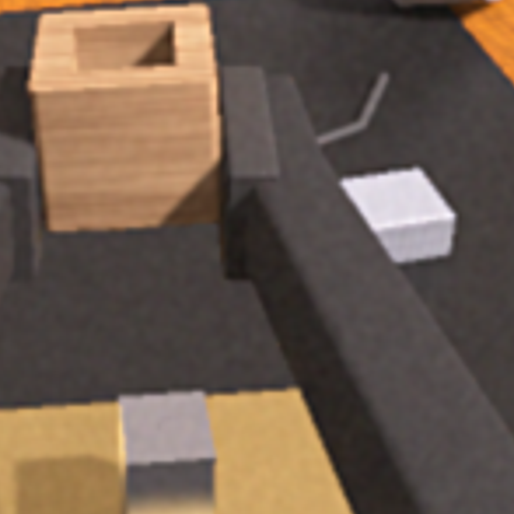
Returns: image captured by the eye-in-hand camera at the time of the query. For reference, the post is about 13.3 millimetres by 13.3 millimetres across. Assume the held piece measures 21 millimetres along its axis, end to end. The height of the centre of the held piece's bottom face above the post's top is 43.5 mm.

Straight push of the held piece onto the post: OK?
Not yet. Tilt the held piece's rear end 3.5° right and 4.3° closer to the camera, pivoting on its bottom. Turn it 5.3° counterclockwise, as seen from its rear end. Move the held piece 5.0 mm right and 2.5 mm closer to the camera. Then slide it straight on.
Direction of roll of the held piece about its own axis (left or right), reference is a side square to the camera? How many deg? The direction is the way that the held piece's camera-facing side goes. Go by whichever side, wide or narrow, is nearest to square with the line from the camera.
2.2° left
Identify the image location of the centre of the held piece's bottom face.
[132, 181]
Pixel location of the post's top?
[166, 426]
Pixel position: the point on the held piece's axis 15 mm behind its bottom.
[126, 84]
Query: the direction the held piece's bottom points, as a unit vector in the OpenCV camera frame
[0.06, 0.92, 0.40]
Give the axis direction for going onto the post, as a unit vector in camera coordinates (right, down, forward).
[0.00, 0.88, 0.47]
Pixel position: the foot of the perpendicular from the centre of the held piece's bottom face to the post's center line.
[169, 192]
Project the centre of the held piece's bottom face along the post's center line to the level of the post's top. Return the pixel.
[133, 414]
